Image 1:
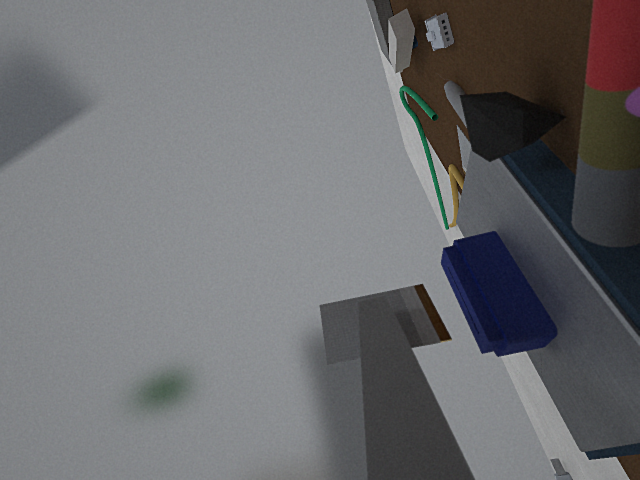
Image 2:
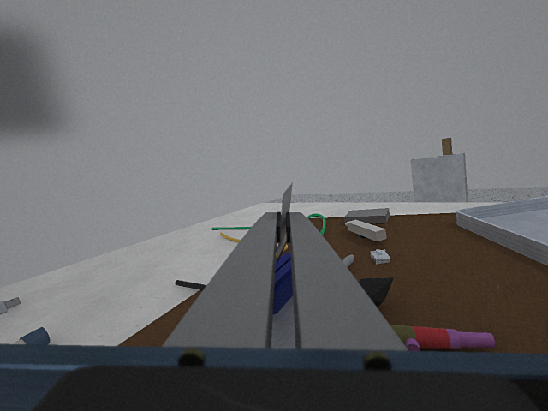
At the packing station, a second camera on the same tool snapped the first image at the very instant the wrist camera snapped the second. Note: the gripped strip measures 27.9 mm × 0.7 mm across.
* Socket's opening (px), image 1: (461, 297)
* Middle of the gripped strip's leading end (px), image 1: (436, 309)
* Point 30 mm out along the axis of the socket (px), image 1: (384, 314)
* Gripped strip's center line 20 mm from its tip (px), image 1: (383, 319)
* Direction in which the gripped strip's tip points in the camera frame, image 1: [0.98, -0.20, -0.02]
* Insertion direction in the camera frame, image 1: [0.97, -0.23, -0.07]
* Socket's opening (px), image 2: (281, 265)
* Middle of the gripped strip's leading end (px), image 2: (281, 253)
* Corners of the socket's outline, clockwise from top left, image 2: (269, 275), (290, 257), (292, 257), (271, 276)
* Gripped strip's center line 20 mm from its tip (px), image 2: (284, 224)
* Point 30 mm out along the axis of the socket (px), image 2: (283, 223)
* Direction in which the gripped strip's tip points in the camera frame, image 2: [-0.08, 0.94, 0.33]
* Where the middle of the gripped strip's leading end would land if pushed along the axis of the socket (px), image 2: (281, 268)
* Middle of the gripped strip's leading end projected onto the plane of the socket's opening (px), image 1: (465, 303)
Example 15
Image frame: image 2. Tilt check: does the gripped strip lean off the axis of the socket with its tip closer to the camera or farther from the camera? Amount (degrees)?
2° farther
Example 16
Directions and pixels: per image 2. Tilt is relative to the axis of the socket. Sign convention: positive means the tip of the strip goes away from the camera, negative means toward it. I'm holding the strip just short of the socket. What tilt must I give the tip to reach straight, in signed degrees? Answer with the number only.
-2
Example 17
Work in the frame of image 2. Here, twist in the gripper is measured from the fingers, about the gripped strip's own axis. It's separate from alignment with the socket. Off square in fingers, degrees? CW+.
+12°
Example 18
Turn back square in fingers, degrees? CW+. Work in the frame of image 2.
-12°
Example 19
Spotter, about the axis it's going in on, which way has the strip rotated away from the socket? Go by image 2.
Counterclockwise
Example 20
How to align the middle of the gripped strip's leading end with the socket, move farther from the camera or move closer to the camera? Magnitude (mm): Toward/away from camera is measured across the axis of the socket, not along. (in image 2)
3.1 mm farther
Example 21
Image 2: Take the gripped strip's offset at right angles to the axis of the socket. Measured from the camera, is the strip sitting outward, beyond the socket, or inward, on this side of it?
Inward
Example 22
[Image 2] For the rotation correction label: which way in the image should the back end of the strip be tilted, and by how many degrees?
Left, 3°
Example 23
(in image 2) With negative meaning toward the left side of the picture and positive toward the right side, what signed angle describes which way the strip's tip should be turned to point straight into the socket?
+3°
